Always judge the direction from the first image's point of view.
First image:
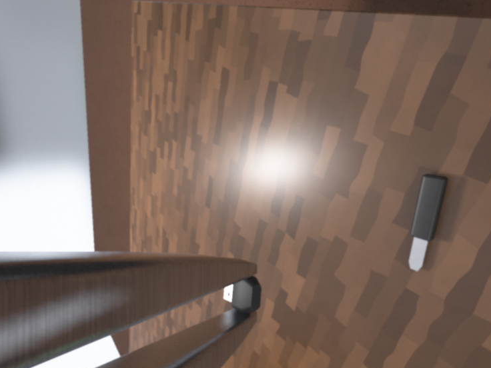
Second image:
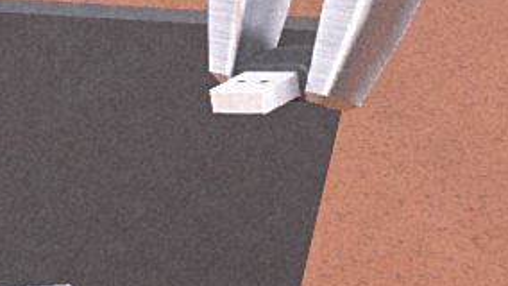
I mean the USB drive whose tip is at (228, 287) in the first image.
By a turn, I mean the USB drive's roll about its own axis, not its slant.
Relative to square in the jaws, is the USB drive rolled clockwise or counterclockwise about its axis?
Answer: Clockwise

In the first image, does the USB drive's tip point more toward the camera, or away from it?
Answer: Away
